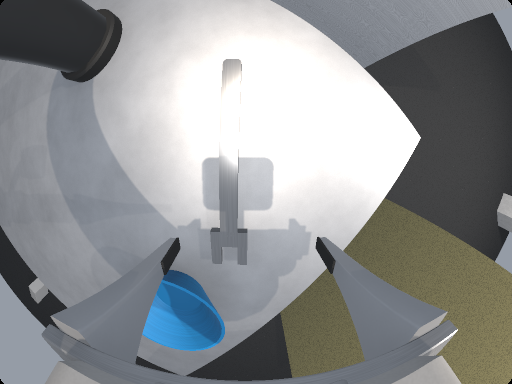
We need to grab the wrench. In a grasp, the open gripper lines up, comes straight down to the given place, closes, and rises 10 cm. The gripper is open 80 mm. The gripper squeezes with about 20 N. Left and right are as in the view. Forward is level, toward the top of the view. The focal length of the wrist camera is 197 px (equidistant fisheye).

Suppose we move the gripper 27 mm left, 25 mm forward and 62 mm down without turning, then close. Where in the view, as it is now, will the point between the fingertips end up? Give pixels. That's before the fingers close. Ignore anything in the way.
(215, 179)

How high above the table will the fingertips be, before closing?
13 mm

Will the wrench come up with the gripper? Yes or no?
No
